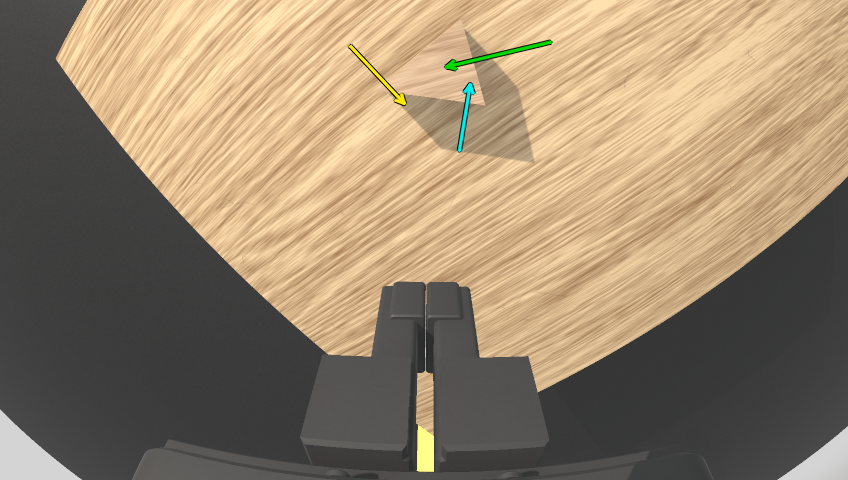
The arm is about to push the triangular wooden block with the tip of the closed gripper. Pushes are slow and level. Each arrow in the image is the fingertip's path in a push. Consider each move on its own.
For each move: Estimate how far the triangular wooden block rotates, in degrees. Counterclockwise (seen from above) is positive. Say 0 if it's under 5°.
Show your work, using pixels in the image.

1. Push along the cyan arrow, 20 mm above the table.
Center of mass: (440, 69)
Path: (459, 150) to (470, 84)
Looking along the push, its line passes 17 mm right of the center of mass.
Pushing on the right turns it counterclockwise.
Answer: 35

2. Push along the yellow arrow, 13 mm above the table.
Center of mass: (440, 69)
Path: (350, 46) to (404, 103)
Looking along the push, its line passes 28 mm right of the center of mass.
Pushing on the right turns it counterclockwise.
Answer: 48
